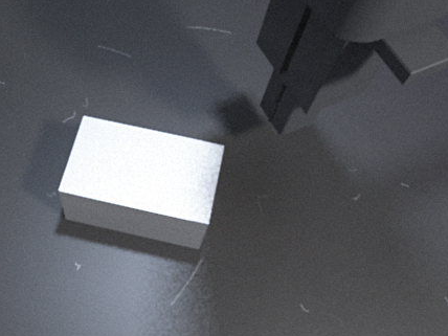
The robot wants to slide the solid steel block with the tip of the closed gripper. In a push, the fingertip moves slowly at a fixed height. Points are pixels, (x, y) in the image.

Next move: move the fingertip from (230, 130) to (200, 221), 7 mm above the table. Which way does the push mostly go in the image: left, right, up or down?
down

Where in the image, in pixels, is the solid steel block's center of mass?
(142, 183)

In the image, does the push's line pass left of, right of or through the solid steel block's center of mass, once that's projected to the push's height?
Right of it

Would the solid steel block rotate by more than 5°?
Yes
